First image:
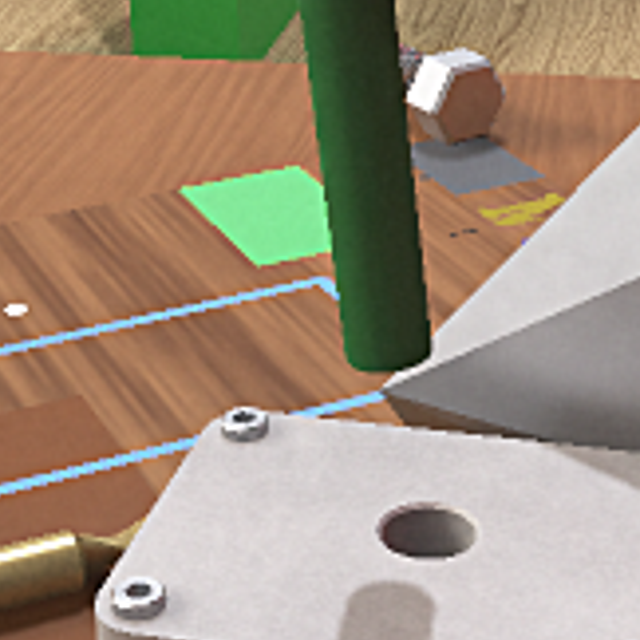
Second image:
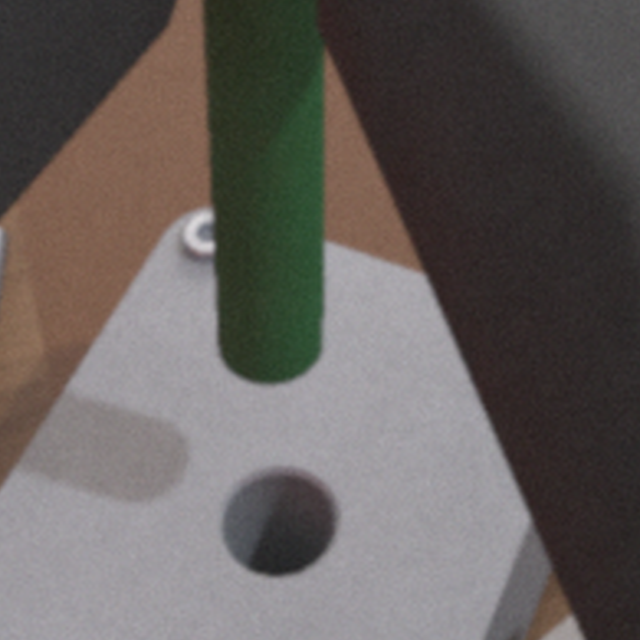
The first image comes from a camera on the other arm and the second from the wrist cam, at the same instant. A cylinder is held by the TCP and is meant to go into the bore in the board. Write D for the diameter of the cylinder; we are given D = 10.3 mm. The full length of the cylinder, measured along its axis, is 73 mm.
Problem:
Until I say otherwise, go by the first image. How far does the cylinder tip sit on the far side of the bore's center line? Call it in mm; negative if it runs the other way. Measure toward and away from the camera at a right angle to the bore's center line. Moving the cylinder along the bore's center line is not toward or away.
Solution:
-1.0

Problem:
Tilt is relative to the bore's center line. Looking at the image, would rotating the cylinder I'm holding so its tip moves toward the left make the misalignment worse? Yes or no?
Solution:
No
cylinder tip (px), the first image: x=389, y=352
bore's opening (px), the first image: x=428, y=530
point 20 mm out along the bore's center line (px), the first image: x=428, y=385
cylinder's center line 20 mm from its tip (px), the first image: x=370, y=195
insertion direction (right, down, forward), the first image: [0.03, 0.91, 0.41]
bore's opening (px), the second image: x=278, y=521
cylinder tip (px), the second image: x=270, y=342
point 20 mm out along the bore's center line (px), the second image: x=272, y=413
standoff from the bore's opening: 25.0 mm
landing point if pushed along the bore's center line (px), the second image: x=278, y=480
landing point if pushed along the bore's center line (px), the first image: x=391, y=534
